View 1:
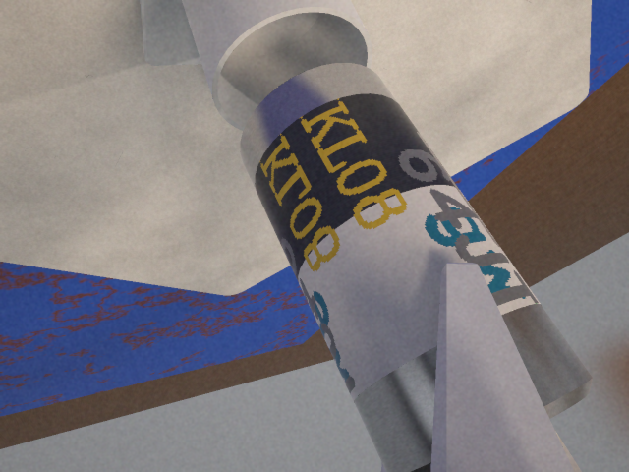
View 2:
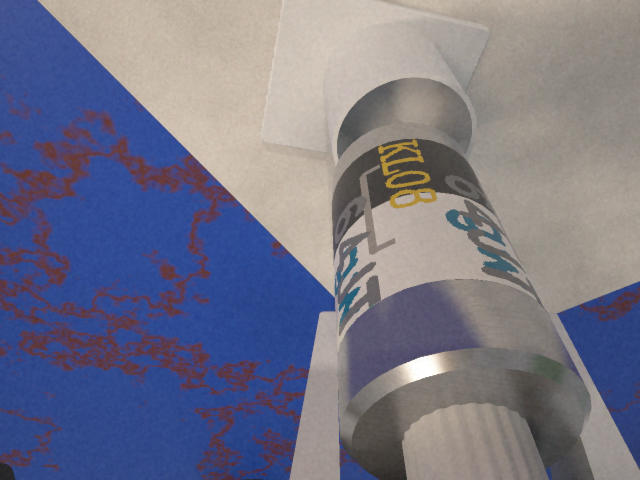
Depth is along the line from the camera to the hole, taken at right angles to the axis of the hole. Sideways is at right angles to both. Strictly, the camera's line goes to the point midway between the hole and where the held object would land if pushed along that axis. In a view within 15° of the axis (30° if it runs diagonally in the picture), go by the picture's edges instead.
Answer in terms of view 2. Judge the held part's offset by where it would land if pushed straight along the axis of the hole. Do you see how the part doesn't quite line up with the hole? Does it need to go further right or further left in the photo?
It needs to go further right.
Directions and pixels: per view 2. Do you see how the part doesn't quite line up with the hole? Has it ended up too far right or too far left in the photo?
It's ended up too far left.
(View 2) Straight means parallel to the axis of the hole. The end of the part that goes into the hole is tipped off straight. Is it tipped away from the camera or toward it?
away
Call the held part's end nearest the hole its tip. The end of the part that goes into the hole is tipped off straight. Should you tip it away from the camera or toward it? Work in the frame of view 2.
toward
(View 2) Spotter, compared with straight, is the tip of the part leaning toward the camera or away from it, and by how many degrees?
Away from the camera, 6°
